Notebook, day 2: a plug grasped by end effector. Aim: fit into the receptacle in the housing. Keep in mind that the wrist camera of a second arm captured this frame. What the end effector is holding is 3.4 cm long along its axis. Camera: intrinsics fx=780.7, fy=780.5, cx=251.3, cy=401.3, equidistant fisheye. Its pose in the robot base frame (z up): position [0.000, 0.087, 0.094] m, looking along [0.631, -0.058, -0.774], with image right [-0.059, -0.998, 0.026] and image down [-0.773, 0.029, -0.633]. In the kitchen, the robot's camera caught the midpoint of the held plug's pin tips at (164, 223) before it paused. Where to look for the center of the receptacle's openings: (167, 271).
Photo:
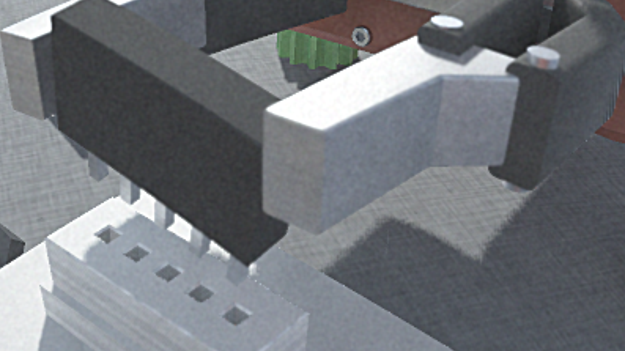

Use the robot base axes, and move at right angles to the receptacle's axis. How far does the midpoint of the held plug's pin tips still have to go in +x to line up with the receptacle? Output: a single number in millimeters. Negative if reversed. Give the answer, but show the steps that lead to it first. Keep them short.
Move right ≈ 0.1 mm, along [0.06, -1.00, 0.00]
Move away from the camera ≈ -0.1 mm, along [1.00, 0.06, 0.00]
x: 0.1 × 0.06 + -0.1 × 1.0 = -0.1 mm
Final answer: -0.1

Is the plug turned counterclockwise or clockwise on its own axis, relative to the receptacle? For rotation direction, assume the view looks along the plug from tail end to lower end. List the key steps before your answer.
Across its lower end, its midline runs from (94, 171) to (242, 282)
Matched to the receptacle, that would run from (96, 170) to (239, 283)
So it's rolled about 2° counterclockwise
Final answer: counterclockwise

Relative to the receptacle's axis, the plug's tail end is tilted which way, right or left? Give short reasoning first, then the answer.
Lower end at (164, 223)
30 mm back along its center line: (171, 84)
If it were straight, that would be at (155, 61)
The difference has a component of 15.3 px right
At about 7.15 px/mm, that's 15.3 / 7.15 = 2.1 mm
Its tail end leans asin(2.1 / 30) = 4° that way, so its lower end points left
Final answer: right

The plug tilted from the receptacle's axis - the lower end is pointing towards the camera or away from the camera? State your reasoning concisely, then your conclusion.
Lower end at (164, 223)
30 mm back along its center line: (171, 84)
If it were straight, that would be at (155, 61)
The difference has a component of 19.6 px towards the camera
At about 3.09 px/mm, that's 19.6 / 3.09 = 6.3 mm
Its tail end leans asin(6.3 / 30) = 12° that way, so its lower end points away from the camera
Final answer: away

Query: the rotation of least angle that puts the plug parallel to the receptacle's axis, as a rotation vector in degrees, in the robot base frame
[-5, 12, 0]

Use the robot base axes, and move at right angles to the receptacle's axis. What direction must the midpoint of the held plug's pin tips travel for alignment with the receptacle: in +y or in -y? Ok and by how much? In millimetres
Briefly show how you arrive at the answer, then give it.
Move right ≈ 0.1 mm, along [0.06, -1.00, 0.00]
Move away from the camera ≈ -0.1 mm, along [1.00, 0.06, 0.00]
y: 0.1 × -1.0 + -0.1 × 0.06 = -0.1 mm
Final answer: -y, 0.1 mm

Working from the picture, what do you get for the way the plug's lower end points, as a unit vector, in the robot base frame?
[0.21, 0.08, -0.97]

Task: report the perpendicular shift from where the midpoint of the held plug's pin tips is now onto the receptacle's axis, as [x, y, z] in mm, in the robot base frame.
[-0.1, -0.2, 0.0]

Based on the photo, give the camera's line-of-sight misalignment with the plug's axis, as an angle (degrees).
40°

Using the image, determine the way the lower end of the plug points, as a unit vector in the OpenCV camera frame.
[-0.12, 0.46, 0.88]

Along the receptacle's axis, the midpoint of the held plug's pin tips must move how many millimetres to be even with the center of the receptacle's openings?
10.5 mm

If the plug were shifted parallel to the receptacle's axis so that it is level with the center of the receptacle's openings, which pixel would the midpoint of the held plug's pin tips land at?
(167, 270)
